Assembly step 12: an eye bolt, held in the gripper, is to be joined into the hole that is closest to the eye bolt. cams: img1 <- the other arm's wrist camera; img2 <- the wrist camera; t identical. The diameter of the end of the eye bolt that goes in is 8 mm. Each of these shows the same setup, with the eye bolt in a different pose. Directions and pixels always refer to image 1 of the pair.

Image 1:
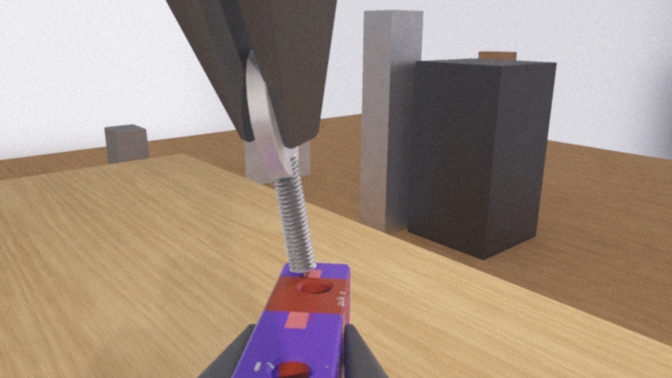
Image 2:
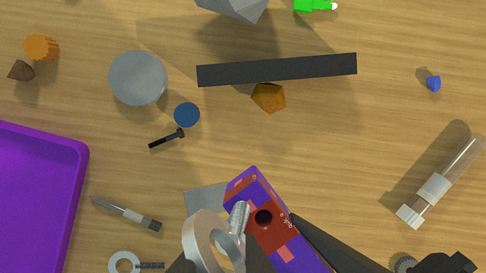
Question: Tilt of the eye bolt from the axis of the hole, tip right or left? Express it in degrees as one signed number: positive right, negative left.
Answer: 9

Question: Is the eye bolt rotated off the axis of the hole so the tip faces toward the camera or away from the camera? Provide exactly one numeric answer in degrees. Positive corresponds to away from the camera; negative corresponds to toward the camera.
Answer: -2

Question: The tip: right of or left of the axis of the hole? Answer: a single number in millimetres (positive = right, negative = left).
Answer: -3.4

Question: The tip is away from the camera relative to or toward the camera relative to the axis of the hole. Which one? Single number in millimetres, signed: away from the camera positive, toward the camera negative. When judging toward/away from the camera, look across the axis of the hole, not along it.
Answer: 10.5

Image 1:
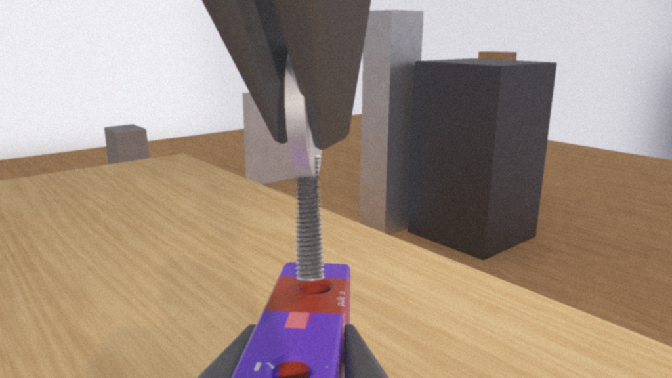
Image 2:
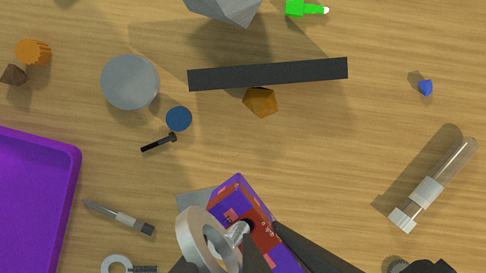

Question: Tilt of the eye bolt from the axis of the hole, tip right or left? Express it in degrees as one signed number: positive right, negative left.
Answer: 1

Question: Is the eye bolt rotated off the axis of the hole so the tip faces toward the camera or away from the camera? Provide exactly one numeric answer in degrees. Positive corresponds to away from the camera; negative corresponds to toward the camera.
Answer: -14

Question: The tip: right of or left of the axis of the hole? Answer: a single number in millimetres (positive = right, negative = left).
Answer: -1.4

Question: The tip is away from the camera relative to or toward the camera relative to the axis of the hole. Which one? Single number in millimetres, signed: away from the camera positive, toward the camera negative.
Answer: 1.1

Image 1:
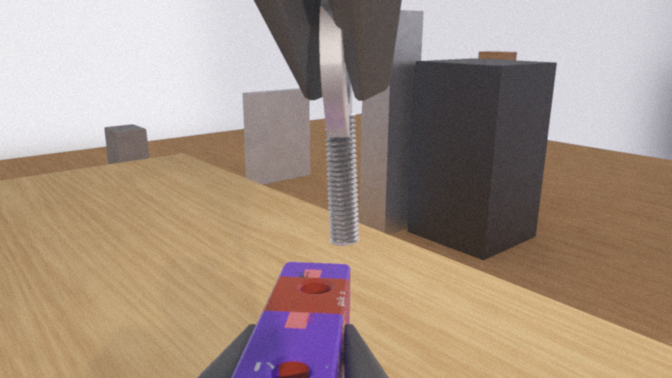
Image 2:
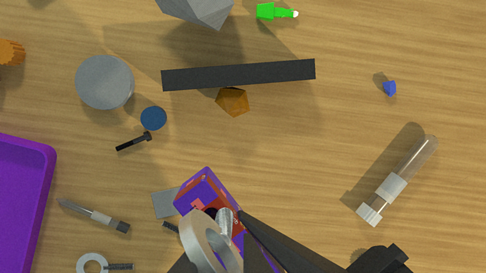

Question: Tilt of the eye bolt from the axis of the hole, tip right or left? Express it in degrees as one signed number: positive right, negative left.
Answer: 2

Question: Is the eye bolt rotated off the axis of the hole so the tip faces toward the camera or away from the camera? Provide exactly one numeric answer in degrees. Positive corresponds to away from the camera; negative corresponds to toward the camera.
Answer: -2

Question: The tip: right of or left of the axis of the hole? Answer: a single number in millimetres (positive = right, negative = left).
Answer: 7.8

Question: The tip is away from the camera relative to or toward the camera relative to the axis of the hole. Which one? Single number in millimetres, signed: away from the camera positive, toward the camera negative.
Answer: -1.5
